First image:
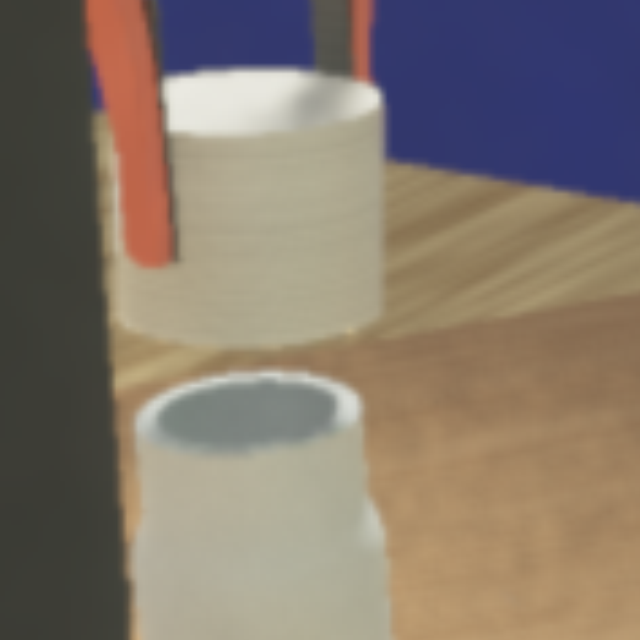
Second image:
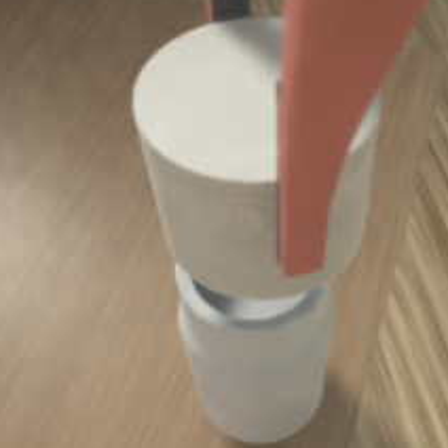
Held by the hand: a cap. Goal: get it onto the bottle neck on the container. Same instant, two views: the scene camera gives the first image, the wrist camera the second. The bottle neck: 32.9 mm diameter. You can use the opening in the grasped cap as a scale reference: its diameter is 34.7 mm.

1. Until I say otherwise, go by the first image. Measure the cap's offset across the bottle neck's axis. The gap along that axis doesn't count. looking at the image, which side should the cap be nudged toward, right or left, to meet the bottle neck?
left

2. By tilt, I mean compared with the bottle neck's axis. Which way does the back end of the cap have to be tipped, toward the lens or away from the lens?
Toward the lens

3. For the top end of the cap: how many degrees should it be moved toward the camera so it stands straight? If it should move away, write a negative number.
+3.3°

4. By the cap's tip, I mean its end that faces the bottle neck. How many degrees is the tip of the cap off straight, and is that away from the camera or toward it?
3.3°, toward the camera

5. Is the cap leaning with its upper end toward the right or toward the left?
Its upper end is leaning toward the right.

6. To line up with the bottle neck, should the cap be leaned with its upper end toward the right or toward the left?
Its upper end should be leaned toward the left.

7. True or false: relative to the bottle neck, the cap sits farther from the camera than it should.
False

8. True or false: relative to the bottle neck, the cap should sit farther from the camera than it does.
True
